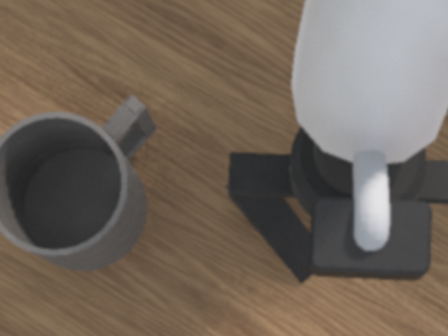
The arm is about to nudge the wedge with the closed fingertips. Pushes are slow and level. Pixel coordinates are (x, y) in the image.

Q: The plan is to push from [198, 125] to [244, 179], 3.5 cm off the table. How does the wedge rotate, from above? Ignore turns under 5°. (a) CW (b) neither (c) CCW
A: b
